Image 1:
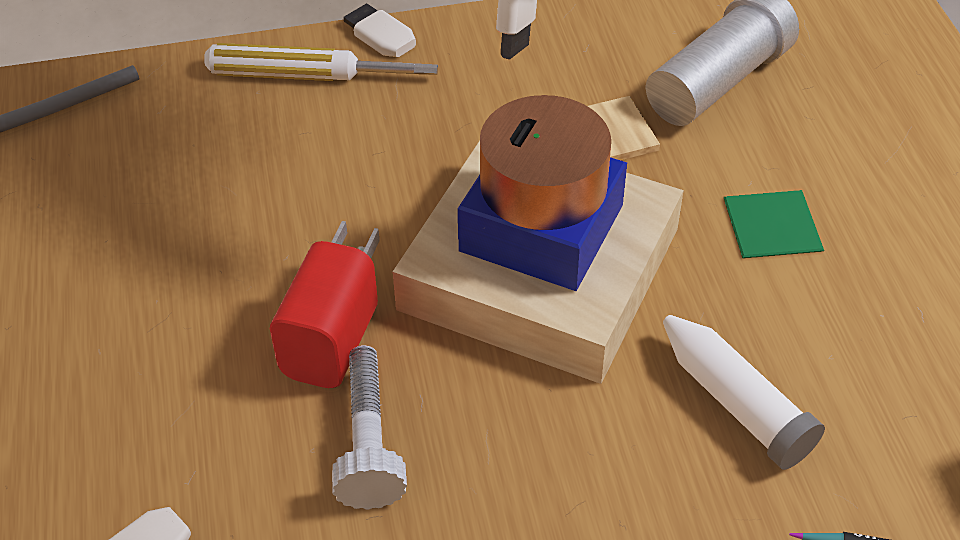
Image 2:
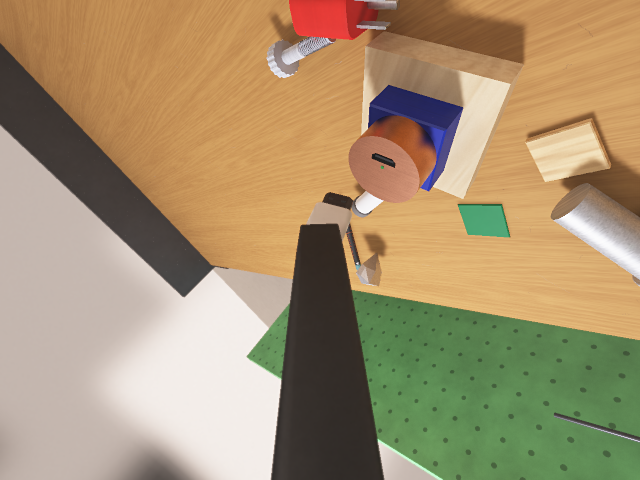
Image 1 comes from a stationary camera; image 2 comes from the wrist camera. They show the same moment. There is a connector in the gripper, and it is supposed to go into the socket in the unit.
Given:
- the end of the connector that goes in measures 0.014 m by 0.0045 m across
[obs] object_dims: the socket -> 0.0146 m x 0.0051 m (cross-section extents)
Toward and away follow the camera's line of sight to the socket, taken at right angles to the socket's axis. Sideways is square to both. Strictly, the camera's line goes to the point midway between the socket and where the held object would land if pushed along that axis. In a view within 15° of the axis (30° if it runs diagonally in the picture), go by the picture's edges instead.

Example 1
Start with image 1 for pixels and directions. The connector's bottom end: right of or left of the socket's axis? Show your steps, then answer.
Tip at (513, 51), socket at (522, 131)
Gap along the axis ≈ 37.6 mm
Pushed straight in, it lands at (512, 136)
Its miss has a component of 10.0 px left
Scale that way ≈ 2.91 px/mm
Offset = 10.0 / 2.91 = 3.4 mm
=> left
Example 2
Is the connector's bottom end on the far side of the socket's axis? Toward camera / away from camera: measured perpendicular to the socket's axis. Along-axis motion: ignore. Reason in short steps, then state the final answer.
Image 1: tip at (513, 51), socket at (522, 131)
Image 2: tip at (339, 197), socket at (383, 159)
Let g be the gap along the axis, d the offset away from image 1's camera, and s the offset to the right in image 1
s ≈ -3.4 mm
In image 1 it looks 25.7 mm out along the axis: 0.73 g + 0.68 d = 25.7
In image 2 it looks 27.0 mm out along the axis: 0.72 g - 0.52 d + 0.45 s = 27.0
Solving: g = 37.7 mm, d = -2.7 mm
=> no
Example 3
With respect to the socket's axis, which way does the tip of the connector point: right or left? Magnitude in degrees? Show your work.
Tip at (513, 51)
10 mm back along its center line: (515, 21)
If it were straight, that would be at (513, 26)
The difference has a component of 2.3 px right
At about 3.16 px/mm, that's 2.3 / 3.16 = 0.7 mm
Its tail end leans asin(0.7 / 10) = 4° that way, so its tip points left
=> left, 4°
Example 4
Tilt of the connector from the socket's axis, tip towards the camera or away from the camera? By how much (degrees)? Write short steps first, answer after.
Tip at (513, 51)
10 mm back along its center line: (515, 21)
If it were straight, that would be at (513, 26)
The difference has a component of 5.6 px away from the camera
At about 2.01 px/mm, that's 5.6 / 2.01 = 2.8 mm
Its tail end leans asin(2.8 / 10) = 16° that way, so its tip points towards the camera
=> towards, 16°
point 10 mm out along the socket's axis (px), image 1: (522, 110)
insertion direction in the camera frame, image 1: [0.01, 0.65, 0.76]
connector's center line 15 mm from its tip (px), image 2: (330, 219)
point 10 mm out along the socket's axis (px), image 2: (374, 170)
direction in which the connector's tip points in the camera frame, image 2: [0.32, -0.75, 0.58]
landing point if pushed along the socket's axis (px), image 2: (377, 154)
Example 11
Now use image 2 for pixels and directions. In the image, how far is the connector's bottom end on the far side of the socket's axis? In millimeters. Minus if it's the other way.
-0.3
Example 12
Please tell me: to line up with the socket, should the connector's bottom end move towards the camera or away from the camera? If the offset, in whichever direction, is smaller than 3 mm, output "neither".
neither
